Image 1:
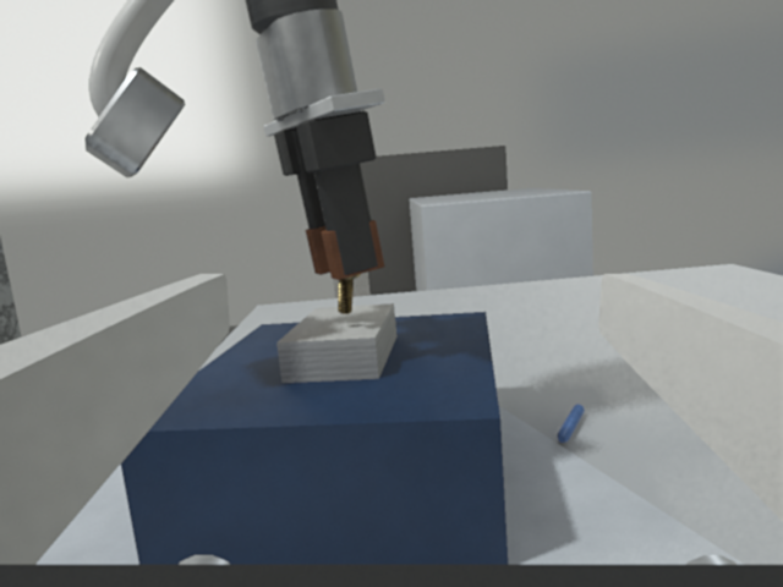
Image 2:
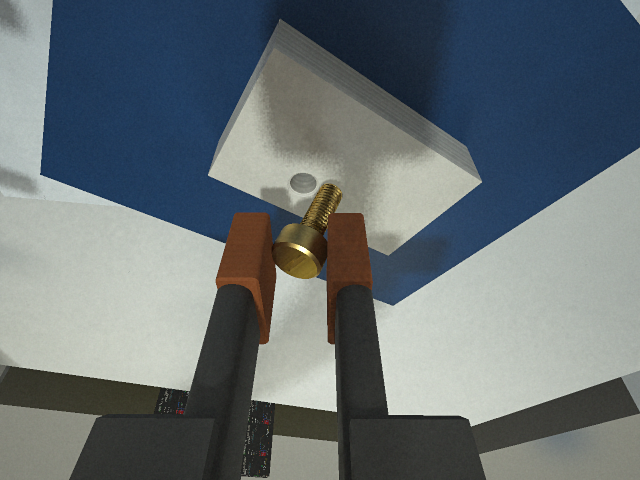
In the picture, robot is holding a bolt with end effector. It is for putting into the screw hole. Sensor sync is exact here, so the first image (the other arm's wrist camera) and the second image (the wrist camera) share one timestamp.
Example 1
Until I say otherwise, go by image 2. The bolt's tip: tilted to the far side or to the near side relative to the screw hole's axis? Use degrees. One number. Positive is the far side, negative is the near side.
-1
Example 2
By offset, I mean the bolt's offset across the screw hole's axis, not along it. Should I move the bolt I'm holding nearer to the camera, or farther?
I should move it farther.
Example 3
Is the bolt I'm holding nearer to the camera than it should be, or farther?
It's nearer than it should be.
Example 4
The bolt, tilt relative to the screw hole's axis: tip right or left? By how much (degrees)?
Right, 20°
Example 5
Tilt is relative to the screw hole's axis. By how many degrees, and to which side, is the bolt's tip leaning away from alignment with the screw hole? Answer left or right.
20 degrees, right
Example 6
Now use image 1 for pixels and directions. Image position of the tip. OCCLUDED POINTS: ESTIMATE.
(344, 311)
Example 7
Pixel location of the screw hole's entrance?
(357, 324)
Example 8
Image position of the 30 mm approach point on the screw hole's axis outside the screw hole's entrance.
(351, 268)
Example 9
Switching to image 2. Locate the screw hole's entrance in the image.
(303, 185)
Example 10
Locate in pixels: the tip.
(331, 192)
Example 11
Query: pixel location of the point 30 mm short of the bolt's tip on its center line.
(295, 260)
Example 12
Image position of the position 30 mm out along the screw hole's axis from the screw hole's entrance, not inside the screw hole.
(299, 253)
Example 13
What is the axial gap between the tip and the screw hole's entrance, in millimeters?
6.3 mm
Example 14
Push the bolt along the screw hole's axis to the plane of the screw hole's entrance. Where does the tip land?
(331, 179)
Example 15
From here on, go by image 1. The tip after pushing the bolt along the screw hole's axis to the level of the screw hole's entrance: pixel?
(346, 322)
